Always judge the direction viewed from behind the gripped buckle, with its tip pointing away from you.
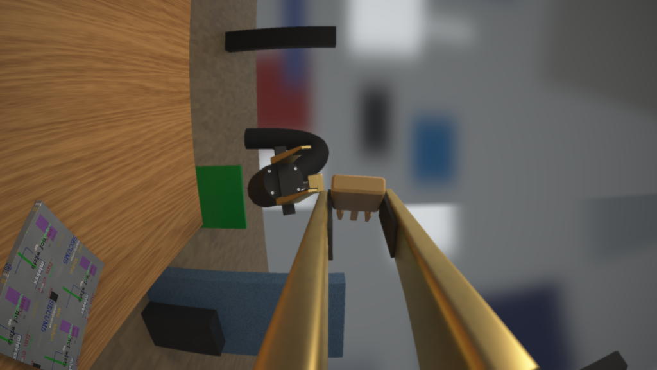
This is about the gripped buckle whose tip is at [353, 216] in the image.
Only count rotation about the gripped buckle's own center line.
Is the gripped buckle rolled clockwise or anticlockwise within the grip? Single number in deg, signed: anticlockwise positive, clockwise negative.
-5.9
